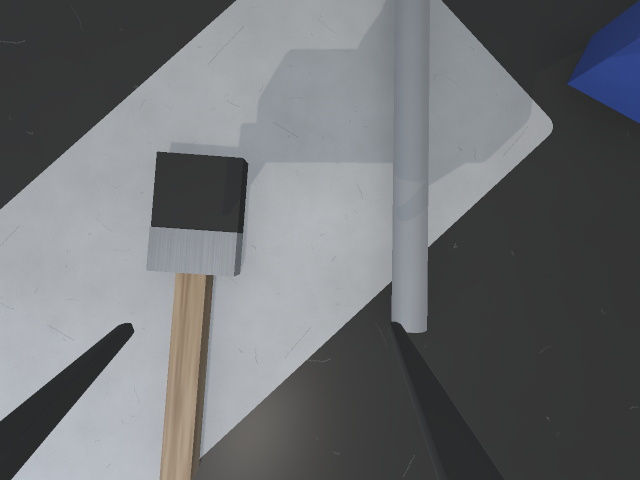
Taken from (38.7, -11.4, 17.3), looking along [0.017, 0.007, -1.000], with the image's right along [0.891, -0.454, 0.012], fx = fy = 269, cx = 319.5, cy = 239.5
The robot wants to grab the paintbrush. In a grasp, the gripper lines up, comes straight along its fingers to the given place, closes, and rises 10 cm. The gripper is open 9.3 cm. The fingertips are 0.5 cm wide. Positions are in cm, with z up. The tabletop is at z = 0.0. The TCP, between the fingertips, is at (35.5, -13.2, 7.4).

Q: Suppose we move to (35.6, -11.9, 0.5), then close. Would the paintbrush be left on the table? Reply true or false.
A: true

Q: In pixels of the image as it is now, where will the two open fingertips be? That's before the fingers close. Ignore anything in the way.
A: (201, 274) and (351, 273)

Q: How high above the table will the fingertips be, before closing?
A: 0.5 cm

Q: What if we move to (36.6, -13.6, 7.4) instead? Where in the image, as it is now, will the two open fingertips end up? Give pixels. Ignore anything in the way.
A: (165, 323) and (420, 322)

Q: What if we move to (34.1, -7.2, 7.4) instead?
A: (23, 197) and (280, 197)
